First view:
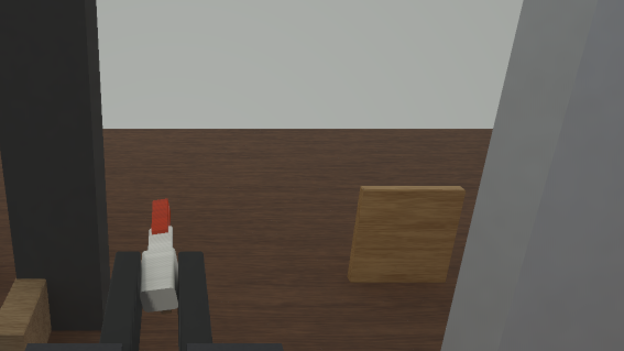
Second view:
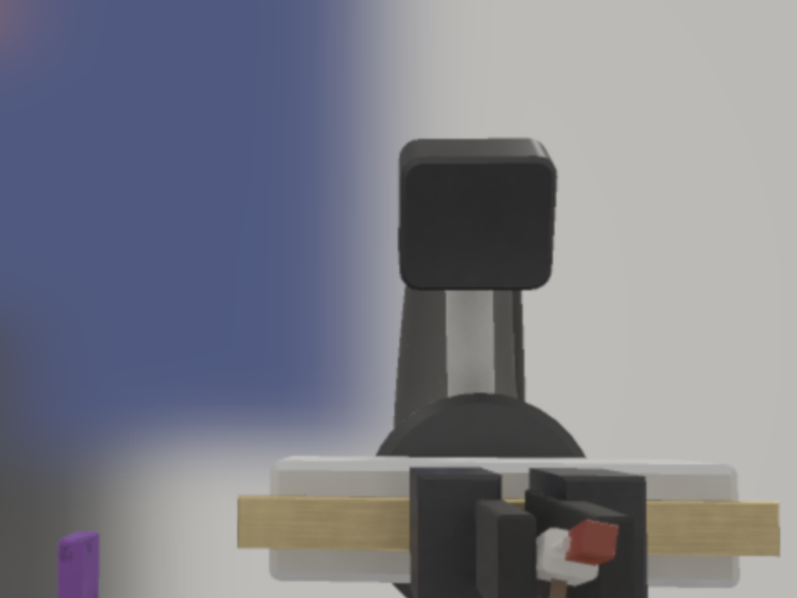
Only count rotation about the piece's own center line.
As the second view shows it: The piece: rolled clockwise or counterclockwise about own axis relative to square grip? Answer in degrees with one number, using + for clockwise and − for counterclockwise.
10

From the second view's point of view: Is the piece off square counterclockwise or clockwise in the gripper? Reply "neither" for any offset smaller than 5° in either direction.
clockwise

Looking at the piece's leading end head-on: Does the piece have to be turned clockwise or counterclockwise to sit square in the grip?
counterclockwise

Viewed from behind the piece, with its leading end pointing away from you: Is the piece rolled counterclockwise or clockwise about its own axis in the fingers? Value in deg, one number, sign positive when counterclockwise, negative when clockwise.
10

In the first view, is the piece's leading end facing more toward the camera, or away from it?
away
